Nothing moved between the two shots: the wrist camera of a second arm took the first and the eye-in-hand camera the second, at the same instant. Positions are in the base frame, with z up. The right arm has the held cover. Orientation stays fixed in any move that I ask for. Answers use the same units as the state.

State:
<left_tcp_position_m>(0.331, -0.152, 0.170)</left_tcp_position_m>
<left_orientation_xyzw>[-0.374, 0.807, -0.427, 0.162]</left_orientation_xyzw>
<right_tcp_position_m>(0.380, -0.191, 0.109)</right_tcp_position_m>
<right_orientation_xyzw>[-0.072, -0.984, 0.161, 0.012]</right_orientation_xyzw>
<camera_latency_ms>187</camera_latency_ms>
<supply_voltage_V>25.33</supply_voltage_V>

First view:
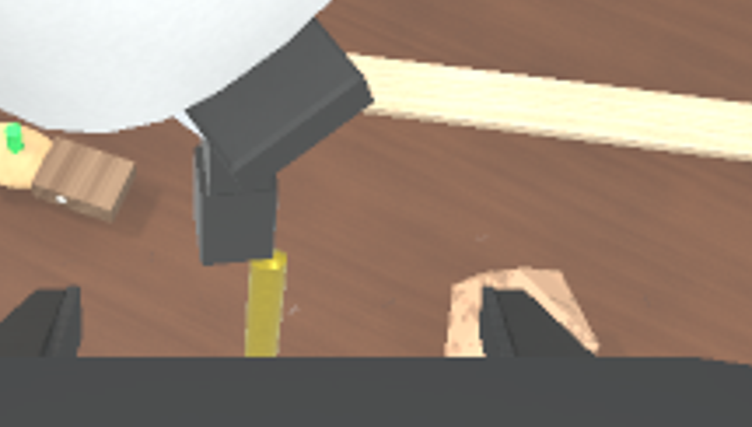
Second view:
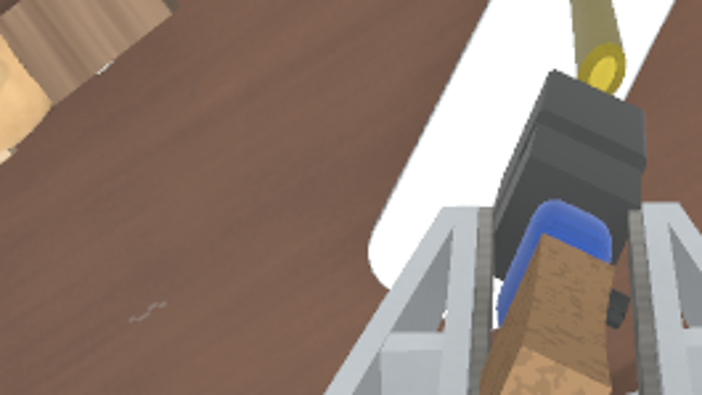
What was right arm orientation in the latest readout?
[-0.072, -0.984, 0.161, 0.012]

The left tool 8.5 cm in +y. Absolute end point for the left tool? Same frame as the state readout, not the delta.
(0.331, -0.067, 0.170)
